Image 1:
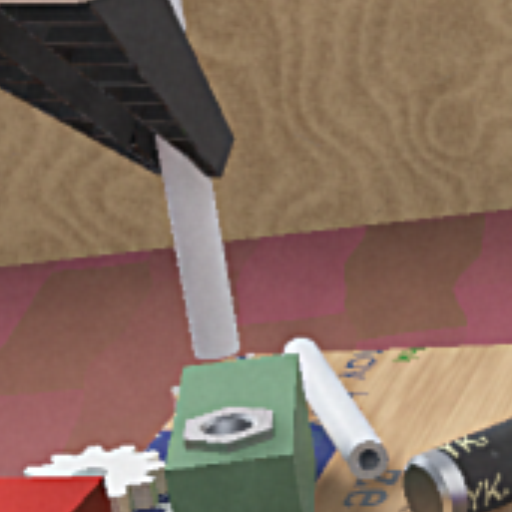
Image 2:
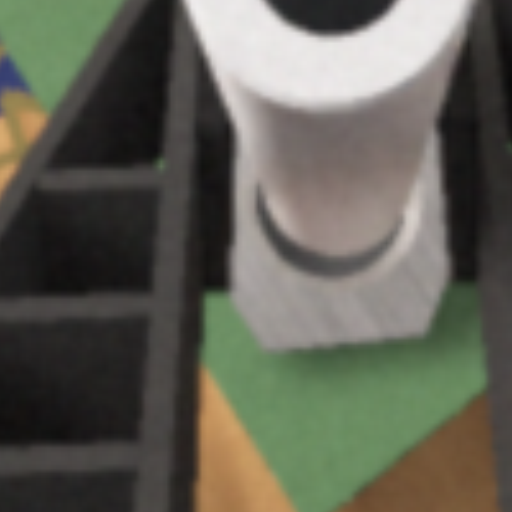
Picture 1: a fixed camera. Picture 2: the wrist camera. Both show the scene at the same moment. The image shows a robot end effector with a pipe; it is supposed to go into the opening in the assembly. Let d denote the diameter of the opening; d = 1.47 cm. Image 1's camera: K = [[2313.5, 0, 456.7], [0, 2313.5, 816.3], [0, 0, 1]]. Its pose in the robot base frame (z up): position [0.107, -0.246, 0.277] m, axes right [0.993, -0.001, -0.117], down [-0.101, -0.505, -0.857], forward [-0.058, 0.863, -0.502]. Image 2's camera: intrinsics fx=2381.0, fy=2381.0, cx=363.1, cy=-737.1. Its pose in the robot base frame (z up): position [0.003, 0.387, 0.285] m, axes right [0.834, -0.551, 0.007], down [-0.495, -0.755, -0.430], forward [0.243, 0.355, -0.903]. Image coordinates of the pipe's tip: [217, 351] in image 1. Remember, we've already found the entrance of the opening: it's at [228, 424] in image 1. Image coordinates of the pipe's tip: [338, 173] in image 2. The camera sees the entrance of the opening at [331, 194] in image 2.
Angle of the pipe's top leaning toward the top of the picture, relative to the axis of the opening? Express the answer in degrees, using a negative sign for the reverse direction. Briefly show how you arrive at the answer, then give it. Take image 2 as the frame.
Tip at [338, 173]
50 mm back along its center line: [336, 110]
If it were straight, that would be at [336, 110]
The difference has a component of 0.6 px toward the top of the picture
At about 15.55 px/mm, that's 0.6 / 15.55 = 0.0 mm
Its top leans asin(0.0 / 50) = 0° that way
So: 0
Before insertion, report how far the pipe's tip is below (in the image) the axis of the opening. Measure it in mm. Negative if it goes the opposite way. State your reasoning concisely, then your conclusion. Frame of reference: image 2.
Tip at [338, 173], opening at [331, 194]
Gap along the axis ≈ 22.4 mm
Pushed straight in, it lands at [338, 193]
Its miss has a component of 1.3 px toward the top of the picture
Scale that way ≈ 11.23 px/mm
Offset = 1.3 / 11.23 = 0.1 mm
So: -0.1
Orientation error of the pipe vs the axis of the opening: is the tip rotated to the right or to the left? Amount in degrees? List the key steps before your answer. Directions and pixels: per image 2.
Tip at [338, 173]
50 mm back along its center line: [336, 110]
If it were straight, that would be at [336, 110]
The difference has a component of 0.3 px to the left
At about 14.73 px/mm, that's 0.3 / 14.73 = 0.0 mm
Its top leans asin(0.0 / 50) = 0° that way
So: 0°
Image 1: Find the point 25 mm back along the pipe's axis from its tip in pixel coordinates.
[202, 267]
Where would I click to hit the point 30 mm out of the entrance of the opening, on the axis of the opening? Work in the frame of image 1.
[211, 326]
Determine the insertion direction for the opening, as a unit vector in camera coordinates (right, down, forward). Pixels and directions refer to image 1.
[0.12, 0.86, 0.50]
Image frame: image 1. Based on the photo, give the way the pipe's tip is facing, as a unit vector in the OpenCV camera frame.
[0.12, 0.86, 0.50]
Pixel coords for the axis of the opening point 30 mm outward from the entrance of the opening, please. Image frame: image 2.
[329, 167]
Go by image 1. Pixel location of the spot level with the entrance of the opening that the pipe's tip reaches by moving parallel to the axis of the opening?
[230, 424]
